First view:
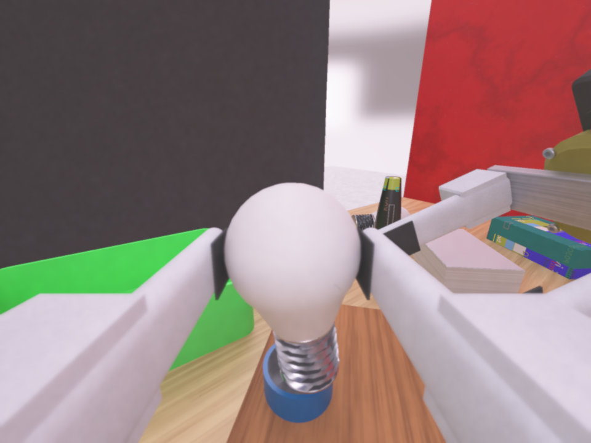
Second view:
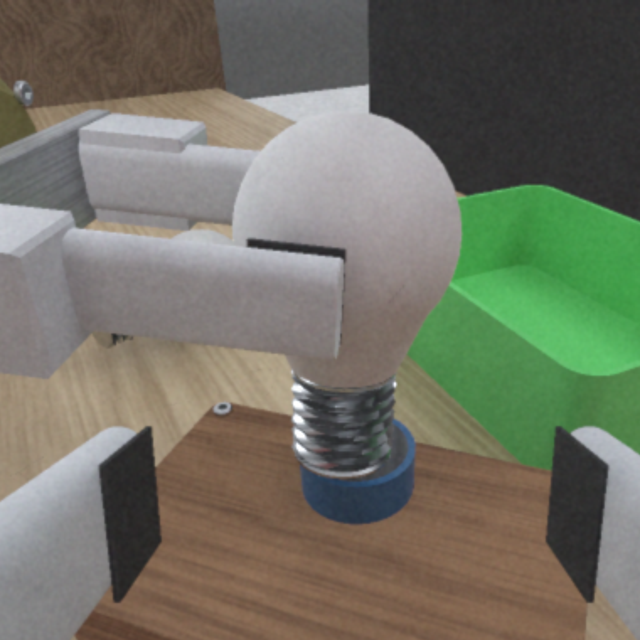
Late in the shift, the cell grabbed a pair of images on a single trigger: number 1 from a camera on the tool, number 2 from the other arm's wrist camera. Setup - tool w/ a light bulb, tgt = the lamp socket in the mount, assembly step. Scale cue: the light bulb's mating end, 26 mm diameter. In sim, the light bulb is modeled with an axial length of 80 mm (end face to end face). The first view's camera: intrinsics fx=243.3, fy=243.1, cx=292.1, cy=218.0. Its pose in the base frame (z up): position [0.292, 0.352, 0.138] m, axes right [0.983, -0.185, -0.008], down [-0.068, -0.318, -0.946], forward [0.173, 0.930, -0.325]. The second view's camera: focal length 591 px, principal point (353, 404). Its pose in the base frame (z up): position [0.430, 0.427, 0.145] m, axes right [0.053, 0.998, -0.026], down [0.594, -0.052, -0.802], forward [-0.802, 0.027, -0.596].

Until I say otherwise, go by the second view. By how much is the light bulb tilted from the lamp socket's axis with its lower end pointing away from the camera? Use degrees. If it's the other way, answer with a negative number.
-7
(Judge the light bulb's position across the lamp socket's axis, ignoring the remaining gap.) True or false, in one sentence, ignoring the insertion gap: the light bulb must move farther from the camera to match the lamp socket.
True, it must move farther from the camera.
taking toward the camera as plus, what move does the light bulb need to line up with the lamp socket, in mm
-4.3 mm
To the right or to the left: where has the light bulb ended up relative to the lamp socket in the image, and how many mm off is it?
To the left, 3.9 mm
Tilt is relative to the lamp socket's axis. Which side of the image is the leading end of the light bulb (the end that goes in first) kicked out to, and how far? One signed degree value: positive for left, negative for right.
3°
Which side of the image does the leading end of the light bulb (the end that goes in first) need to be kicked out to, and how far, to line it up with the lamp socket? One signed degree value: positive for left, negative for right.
-3°
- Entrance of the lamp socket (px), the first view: (298, 363)
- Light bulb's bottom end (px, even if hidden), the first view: (309, 366)
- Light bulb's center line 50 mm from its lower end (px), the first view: (294, 263)
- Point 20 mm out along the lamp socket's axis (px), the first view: (298, 327)
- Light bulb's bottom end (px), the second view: (342, 452)
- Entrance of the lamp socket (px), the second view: (356, 445)
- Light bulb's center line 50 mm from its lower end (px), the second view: (346, 263)
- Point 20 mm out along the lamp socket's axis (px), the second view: (354, 384)
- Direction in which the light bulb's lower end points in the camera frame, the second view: [-0.03, 0.87, 0.50]
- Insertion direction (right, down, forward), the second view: [0.03, 0.80, 0.60]
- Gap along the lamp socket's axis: 1.7 mm
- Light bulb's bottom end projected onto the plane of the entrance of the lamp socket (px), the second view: (342, 456)
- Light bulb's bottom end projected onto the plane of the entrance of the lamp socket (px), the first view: (309, 369)
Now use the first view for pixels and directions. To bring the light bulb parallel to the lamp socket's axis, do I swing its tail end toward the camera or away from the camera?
Toward
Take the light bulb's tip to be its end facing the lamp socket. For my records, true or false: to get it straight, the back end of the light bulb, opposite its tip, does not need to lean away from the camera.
True
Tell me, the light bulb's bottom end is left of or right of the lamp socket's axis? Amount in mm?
Right, 5.0 mm
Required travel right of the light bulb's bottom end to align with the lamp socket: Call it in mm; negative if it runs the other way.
-5.0
